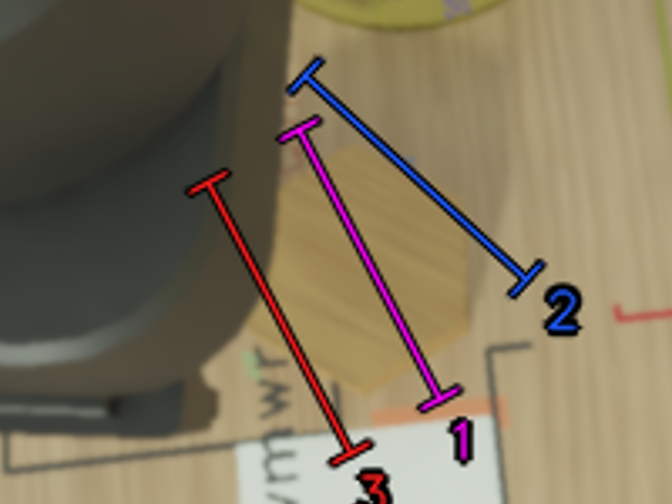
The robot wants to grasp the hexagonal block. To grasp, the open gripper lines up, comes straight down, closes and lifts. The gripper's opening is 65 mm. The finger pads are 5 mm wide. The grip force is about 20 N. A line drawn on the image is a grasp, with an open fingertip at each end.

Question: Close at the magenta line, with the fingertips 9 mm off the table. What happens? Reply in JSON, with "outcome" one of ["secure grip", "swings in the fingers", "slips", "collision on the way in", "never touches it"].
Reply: {"outcome": "secure grip"}
